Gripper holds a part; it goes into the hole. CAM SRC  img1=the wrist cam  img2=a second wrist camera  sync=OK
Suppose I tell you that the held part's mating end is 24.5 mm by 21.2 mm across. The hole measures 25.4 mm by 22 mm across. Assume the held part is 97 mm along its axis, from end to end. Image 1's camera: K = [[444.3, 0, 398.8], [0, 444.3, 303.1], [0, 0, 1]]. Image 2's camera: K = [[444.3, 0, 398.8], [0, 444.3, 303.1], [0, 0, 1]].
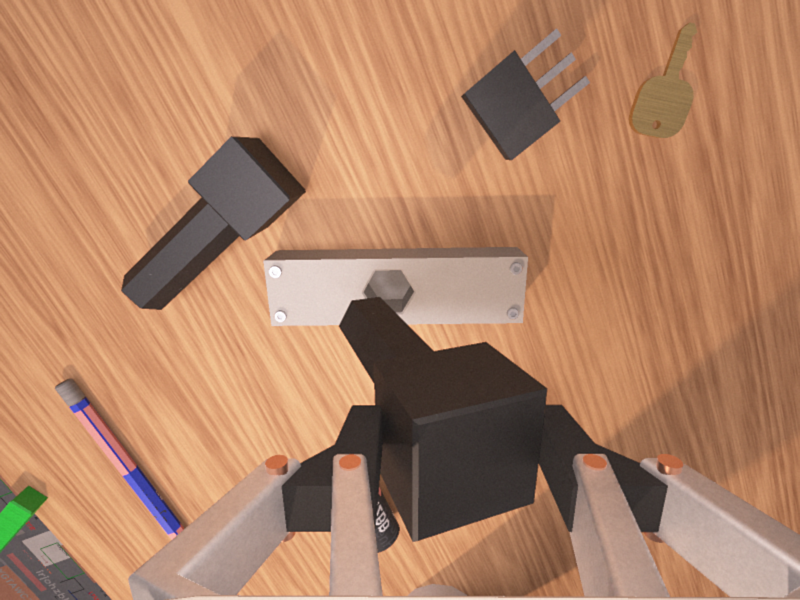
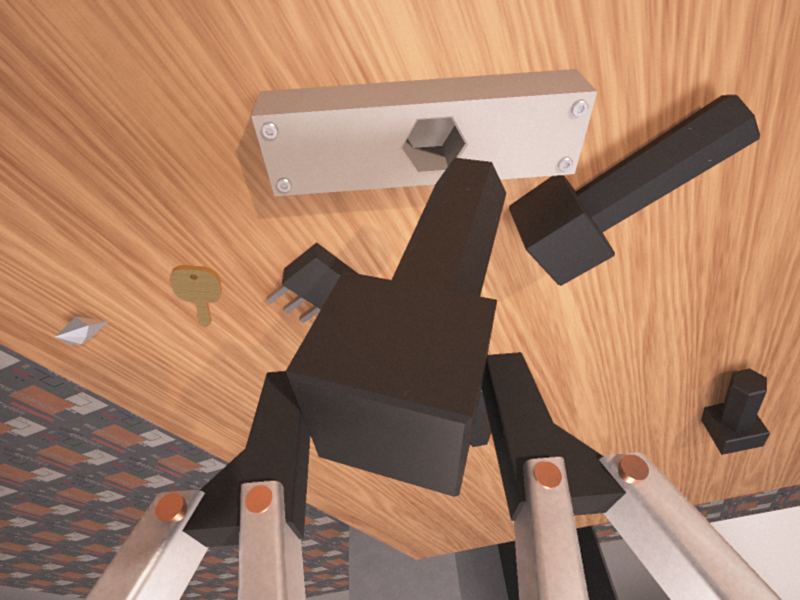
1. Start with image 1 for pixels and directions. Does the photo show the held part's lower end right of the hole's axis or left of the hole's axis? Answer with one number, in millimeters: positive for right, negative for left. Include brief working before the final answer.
Tip at (365, 320), hole at (388, 292)
Gap along the axis ≈ 32.8 mm
Pushed straight in, it lands at (371, 296)
Its miss has a component of 16.4 px left
Scale that way ≈ 2.02 px/mm
Offset = 16.4 / 2.02 = 8.1 mm
Final answer: -8.1
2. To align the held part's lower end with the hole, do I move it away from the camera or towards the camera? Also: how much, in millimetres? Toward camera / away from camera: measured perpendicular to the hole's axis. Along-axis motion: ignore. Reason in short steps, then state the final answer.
Image 1: tip at (365, 320), hole at (388, 292)
Image 2: tip at (471, 186), hole at (434, 147)
Let g be the gap along the axis, d the offset away from image 1's camera, and s the offset to the right in image 1
s ≈ -8.1 mm
In image 1 it looks 13.3 mm out along the axis: 0.31 g + 0.95 d + 0.06 s = 13.3
In image 2 it looks 15.8 mm out along the axis: 0.48 g - 0.79 d - 0.37 s = 15.8
Solving: g = 32.9 mm, d = 3.8 mm
Final answer: 3.8 mm towards
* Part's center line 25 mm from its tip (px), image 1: (384, 344)
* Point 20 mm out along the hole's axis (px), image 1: (387, 305)
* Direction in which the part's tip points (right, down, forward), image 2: [0.29, -0.70, 0.65]
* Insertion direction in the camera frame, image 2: [-0.07, -0.73, 0.68]
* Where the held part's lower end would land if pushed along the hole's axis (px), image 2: (456, 140)
